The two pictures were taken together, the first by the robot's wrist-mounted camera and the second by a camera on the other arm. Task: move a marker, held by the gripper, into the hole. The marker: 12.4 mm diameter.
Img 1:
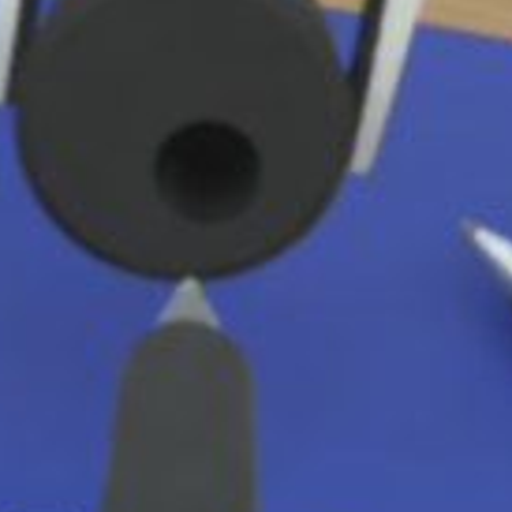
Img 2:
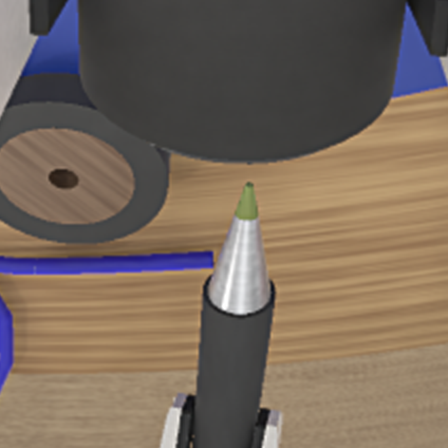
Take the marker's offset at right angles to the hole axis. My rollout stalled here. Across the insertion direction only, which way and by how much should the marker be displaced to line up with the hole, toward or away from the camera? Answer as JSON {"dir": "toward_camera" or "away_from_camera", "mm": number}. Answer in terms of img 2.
{"dir": "toward_camera", "mm": 4}

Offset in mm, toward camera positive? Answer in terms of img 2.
-4 mm

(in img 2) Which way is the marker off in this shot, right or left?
It's off to the left.

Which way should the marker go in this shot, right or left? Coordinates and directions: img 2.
It should go right.

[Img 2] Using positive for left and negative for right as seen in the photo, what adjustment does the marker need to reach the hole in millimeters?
-1 mm
